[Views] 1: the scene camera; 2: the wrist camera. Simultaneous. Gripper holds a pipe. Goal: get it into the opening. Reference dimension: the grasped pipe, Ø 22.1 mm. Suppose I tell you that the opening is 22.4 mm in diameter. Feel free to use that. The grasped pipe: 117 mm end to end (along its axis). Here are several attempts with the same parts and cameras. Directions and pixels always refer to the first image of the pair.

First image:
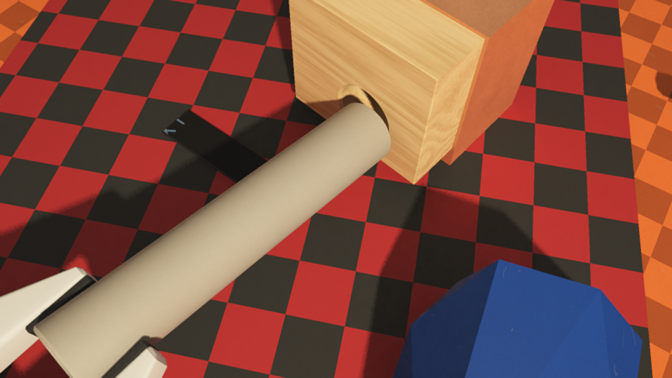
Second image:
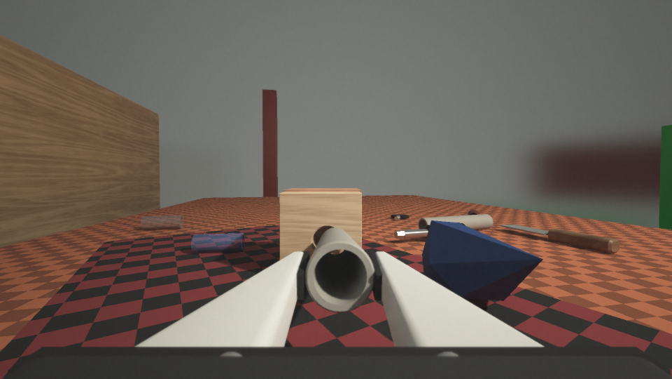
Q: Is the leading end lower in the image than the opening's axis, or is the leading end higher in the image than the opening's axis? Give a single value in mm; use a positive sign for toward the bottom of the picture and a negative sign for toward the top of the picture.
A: 5.3
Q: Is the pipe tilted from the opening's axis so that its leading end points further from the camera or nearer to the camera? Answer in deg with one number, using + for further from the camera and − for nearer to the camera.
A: 8

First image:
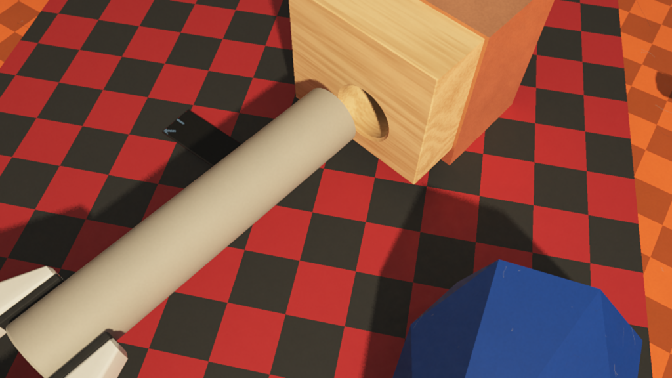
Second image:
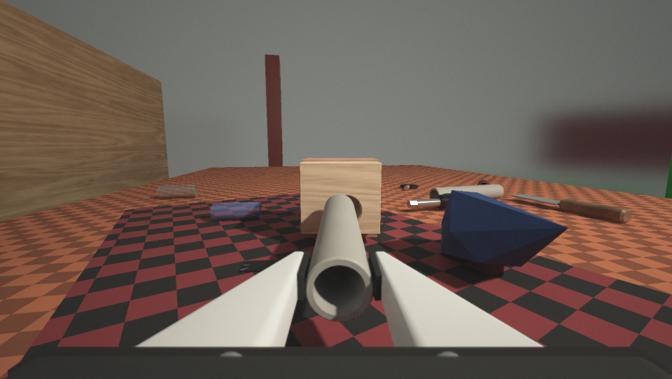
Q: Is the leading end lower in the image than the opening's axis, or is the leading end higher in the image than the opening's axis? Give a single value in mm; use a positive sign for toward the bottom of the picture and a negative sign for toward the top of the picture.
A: -6.6
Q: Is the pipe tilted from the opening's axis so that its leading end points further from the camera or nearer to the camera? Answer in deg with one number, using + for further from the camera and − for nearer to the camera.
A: 0

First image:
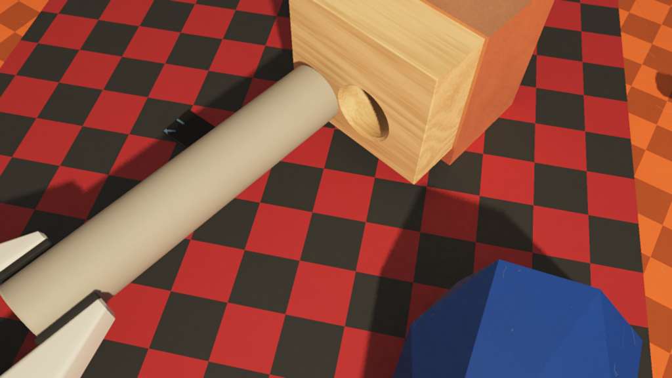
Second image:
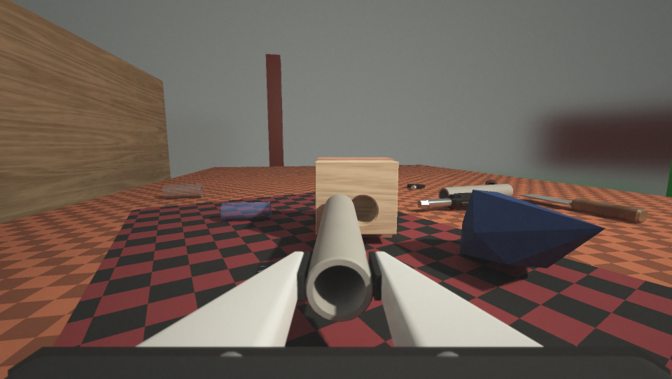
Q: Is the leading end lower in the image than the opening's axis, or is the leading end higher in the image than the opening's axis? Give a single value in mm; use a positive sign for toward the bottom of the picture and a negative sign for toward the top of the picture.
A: -16.6
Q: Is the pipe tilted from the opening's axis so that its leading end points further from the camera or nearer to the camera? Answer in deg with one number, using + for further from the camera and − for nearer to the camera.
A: 0

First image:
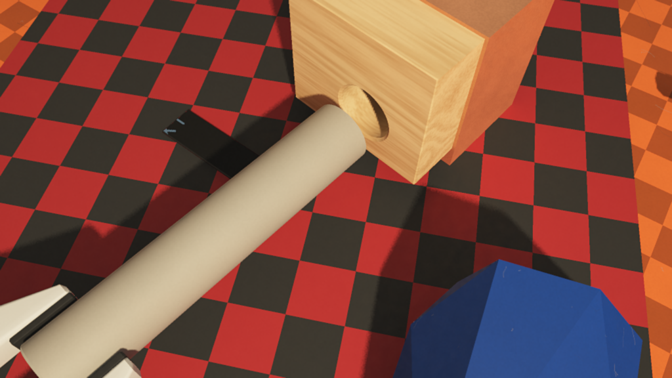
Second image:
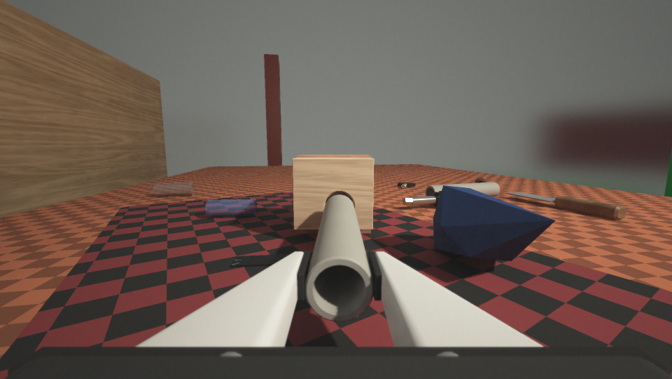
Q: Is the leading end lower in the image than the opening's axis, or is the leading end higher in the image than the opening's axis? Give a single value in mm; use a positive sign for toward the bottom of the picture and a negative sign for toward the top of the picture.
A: 0.0
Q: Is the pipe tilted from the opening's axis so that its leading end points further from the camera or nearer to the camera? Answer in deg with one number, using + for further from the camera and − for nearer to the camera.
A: 0
